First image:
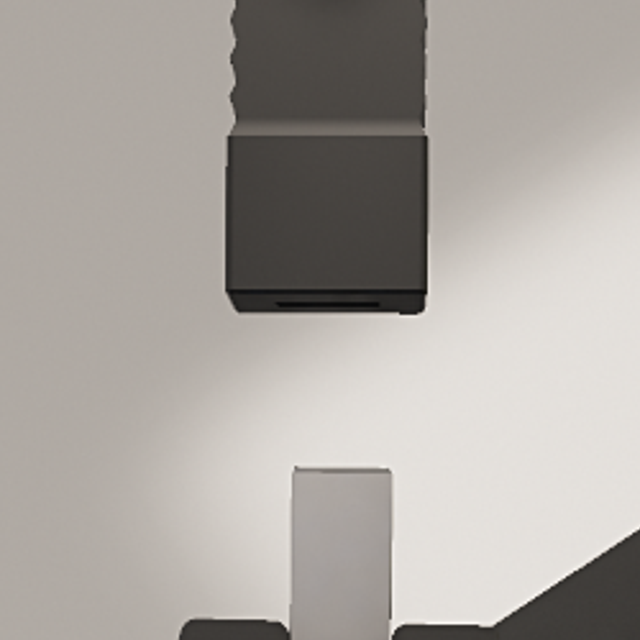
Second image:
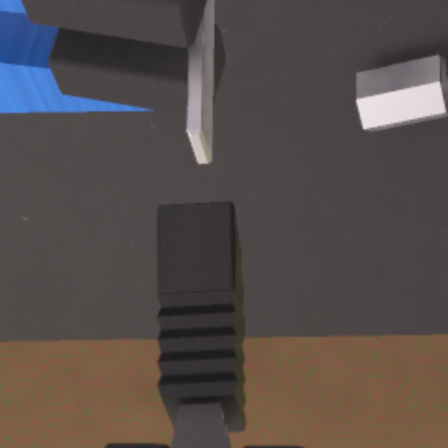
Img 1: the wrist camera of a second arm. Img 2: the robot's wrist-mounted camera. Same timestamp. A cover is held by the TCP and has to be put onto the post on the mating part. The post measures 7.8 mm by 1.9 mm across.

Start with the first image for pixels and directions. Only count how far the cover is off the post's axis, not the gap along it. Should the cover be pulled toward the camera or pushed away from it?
pulled
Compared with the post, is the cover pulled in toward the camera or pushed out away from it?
Pushed out
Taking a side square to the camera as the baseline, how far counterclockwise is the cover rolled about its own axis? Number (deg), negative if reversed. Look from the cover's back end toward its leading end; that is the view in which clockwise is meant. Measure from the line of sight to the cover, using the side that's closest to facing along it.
-2
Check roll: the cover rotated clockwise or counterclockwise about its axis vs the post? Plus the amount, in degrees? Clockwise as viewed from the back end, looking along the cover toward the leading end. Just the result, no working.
Clockwise, 4 deg
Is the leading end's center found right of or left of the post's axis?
Left
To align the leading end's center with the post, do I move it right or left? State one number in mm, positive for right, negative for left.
1.3
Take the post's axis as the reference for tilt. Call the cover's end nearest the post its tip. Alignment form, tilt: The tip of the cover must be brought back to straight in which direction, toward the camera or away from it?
The tip must be brought back 2° away from the camera.
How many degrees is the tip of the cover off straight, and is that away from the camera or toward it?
2°, toward the camera
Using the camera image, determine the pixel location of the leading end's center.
(327, 304)
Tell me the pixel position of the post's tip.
(342, 467)
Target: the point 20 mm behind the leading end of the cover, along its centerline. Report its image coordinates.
(330, 40)
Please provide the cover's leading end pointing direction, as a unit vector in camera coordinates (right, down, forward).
[-0.01, 1.00, 0.05]
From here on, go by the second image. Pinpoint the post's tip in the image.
(199, 149)
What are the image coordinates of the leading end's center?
(201, 232)
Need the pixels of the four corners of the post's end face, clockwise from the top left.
(188, 134), (200, 133), (210, 164), (198, 165)
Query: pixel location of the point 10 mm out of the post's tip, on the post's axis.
(198, 219)
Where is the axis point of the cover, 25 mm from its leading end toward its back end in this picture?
(204, 420)
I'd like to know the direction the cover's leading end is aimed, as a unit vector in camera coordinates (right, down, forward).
[-0.01, -0.96, 0.27]
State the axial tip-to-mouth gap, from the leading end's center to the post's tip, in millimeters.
12.5 mm
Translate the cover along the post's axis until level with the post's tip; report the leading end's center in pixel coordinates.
(203, 143)
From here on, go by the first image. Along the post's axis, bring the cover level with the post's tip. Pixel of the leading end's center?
(325, 467)
